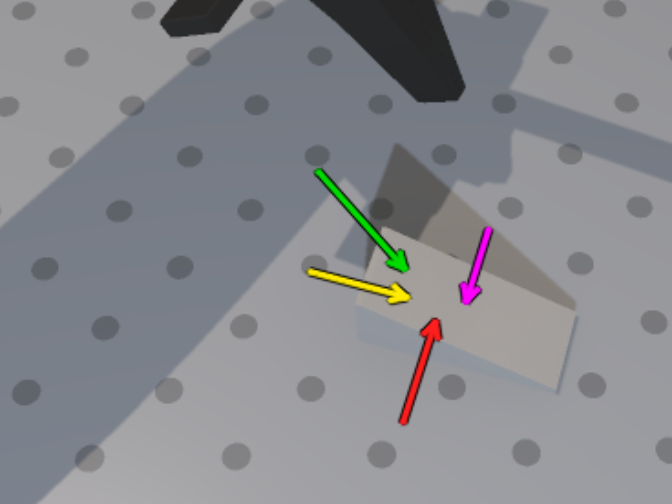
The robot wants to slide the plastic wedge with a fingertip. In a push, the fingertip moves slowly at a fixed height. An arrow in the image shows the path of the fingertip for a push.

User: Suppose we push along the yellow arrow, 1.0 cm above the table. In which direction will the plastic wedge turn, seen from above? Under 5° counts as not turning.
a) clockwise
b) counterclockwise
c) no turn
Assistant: c
